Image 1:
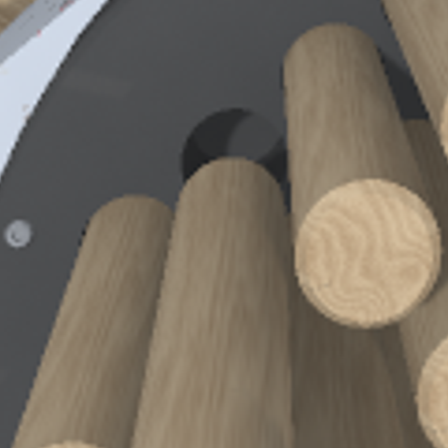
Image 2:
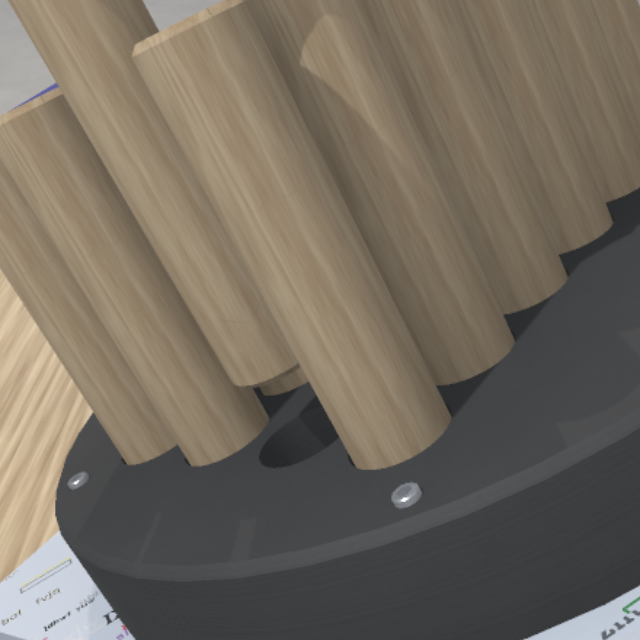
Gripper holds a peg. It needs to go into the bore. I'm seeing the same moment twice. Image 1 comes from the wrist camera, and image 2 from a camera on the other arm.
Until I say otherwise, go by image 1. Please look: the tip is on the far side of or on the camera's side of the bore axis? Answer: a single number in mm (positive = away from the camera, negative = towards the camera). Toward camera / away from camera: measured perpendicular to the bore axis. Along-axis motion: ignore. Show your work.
Image 1: tip at (231, 208), bore at (234, 161)
Image 2: tip at (279, 362), bore at (305, 434)
Let g be the gap along the axis, d the offset away from image 1's camera, and s the offset to the right in image 1
s ≈ 0.0 mm
In image 1 it looks 8.1 mm out along the axis: 0.35 g + 0.94 d = 8.1
In image 2 it looks 14.8 mm out along the axis: 0.92 g - 0.05 d + 0.4 s = 14.8
Solving: g = 16.2 mm, d = 2.6 mm
=> 2.6
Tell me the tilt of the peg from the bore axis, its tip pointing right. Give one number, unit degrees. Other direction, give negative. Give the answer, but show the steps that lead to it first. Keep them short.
Tip at (231, 208)
50 mm back along its center line: (220, 352)
If it were straight, that would be at (221, 353)
The difference has a component of 1.8 px left
At about 7.03 px/mm, that's 1.8 / 7.03 = 0.3 mm
Its back end leans asin(0.3 / 50) = 0° that way
=> 0
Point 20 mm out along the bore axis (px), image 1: (231, 202)
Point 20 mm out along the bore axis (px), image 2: (259, 352)
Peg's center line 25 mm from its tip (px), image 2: (218, 252)
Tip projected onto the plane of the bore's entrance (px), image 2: (317, 429)
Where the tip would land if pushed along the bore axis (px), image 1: (233, 174)
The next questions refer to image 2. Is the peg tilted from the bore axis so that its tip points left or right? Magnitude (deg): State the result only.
0 deg
